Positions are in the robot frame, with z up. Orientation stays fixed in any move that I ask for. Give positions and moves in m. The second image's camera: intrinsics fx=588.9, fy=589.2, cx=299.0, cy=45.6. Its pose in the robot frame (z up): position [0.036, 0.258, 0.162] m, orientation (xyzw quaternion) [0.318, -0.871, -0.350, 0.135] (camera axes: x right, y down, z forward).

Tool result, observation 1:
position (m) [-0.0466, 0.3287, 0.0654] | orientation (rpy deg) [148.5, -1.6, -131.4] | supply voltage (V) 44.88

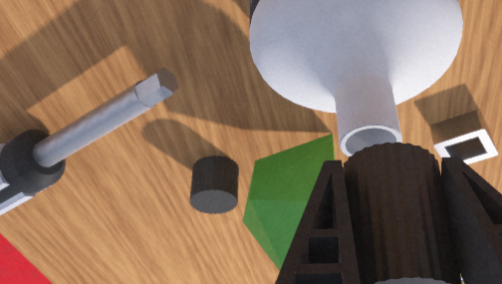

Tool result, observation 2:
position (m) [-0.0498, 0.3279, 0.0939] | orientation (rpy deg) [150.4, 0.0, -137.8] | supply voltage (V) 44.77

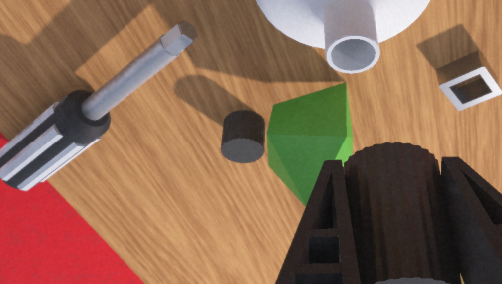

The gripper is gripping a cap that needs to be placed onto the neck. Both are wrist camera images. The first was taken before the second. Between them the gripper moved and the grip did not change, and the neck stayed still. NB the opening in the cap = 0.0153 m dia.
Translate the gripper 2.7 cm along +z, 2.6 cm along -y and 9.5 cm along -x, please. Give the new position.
[-0.1448, 0.3019, 0.1209]
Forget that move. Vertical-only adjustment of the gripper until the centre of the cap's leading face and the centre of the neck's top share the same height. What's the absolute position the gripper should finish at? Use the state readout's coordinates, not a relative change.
[-0.0498, 0.3279, 0.0553]
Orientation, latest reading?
[150.4, 0.0, -137.8]
